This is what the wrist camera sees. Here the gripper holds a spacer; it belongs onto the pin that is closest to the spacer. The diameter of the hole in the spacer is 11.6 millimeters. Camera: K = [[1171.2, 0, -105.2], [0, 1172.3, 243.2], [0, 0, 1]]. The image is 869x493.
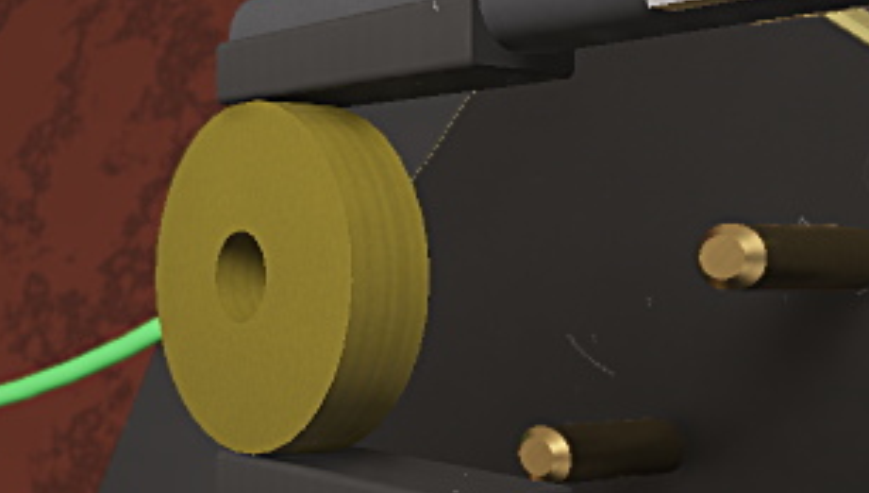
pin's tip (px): [721, 257]
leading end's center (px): [310, 277]
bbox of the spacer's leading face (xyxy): [219, 106, 430, 451]
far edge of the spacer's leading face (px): [219, 276]
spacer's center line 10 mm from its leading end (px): [241, 276]
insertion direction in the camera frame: [0.92, 0.01, 0.39]
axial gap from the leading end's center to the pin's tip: 81.2 mm
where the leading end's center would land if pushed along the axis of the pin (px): [719, 276]
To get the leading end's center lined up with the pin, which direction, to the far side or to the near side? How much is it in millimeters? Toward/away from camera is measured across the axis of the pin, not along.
near side, 0.4 mm
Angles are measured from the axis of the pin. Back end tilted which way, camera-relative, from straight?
Away from the camera.
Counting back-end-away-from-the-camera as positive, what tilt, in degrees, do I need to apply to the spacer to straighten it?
-8 degrees
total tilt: 8°
